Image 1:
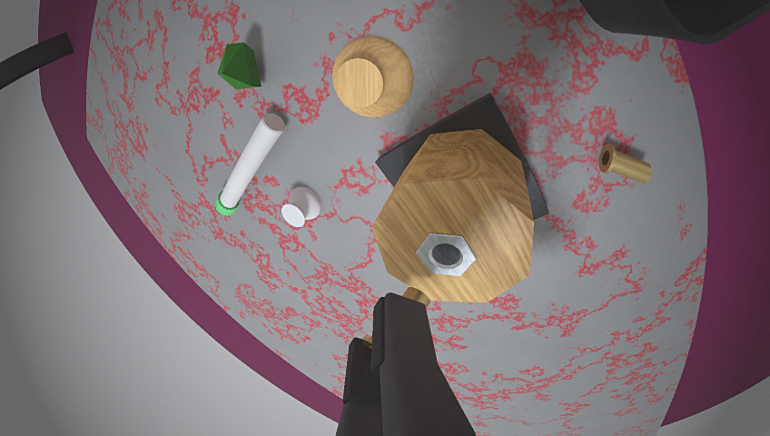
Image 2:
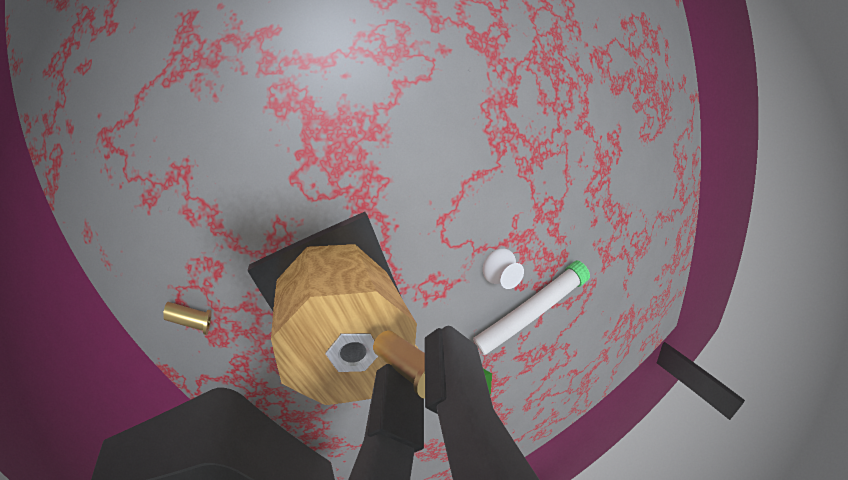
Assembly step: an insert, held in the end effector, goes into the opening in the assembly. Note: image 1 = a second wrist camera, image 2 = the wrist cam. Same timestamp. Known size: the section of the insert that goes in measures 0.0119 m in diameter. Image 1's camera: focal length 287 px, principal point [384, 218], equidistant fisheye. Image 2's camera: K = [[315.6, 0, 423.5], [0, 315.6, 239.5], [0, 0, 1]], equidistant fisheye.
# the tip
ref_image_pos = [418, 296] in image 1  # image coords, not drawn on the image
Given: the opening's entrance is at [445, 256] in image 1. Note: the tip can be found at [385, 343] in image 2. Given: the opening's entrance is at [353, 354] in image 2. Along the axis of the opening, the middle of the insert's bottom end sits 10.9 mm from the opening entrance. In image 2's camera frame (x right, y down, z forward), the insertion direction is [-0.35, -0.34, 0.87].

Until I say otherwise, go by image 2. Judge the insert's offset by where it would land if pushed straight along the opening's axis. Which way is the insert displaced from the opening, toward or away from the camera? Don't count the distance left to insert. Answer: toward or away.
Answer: toward

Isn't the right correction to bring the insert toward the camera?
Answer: No

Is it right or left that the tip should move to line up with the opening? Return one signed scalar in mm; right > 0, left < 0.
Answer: -14.3

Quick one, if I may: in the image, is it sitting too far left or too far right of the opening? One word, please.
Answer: right

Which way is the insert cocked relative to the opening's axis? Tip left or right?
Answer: left

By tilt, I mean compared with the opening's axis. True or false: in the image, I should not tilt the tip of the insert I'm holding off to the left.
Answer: True
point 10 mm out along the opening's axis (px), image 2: [358, 369]
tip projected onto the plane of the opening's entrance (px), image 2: [378, 328]
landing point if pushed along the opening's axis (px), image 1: [424, 277]
